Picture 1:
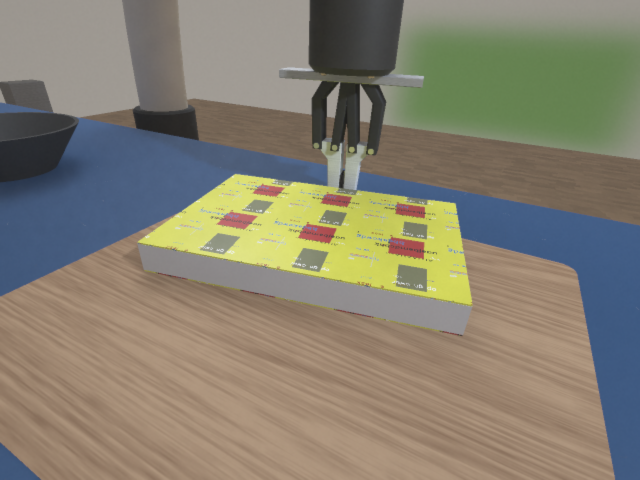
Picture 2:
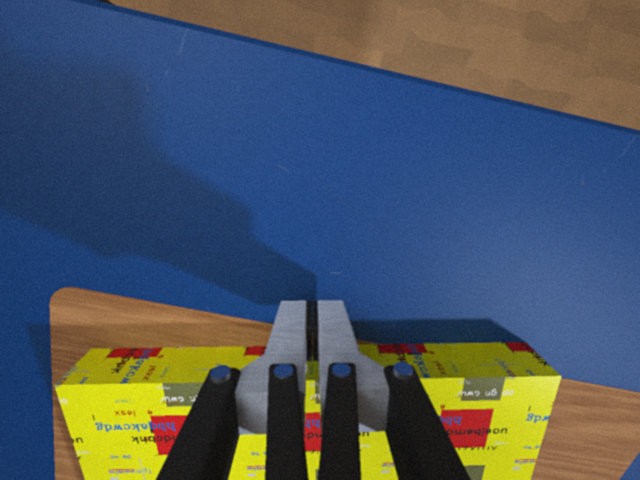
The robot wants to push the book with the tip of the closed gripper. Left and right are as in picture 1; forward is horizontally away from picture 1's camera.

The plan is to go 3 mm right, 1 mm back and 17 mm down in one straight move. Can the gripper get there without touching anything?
No
